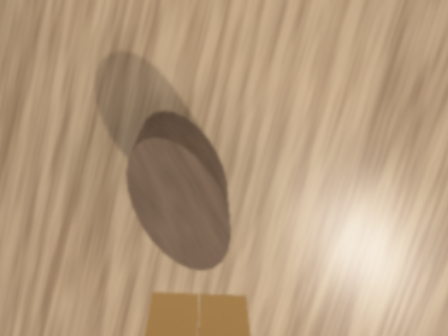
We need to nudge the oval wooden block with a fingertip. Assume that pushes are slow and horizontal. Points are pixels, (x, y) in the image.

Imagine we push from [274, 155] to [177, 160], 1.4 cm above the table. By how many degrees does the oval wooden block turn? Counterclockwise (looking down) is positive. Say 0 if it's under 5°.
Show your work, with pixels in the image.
In the image, it goes mostly left.
The center of mass is at [181, 185]. Projected to the push's height, it's at [182, 179].
The push's line passes above the center of mass.
Pushing left, above the center of mass, turns it counterclockwise.
Answer: 30
